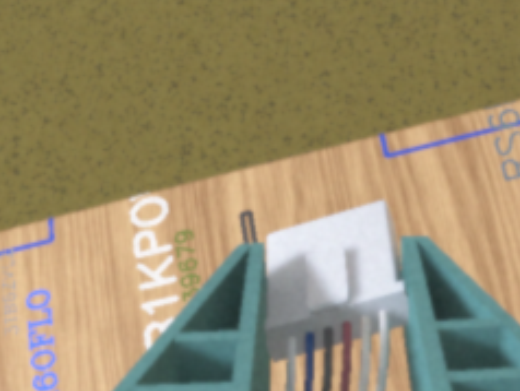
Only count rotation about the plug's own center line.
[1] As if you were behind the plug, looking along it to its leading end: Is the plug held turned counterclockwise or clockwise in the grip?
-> counterclockwise

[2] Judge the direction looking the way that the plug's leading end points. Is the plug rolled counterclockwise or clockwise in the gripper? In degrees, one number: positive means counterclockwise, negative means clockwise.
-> 16

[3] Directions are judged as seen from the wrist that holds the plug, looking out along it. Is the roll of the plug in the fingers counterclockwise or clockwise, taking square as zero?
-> counterclockwise
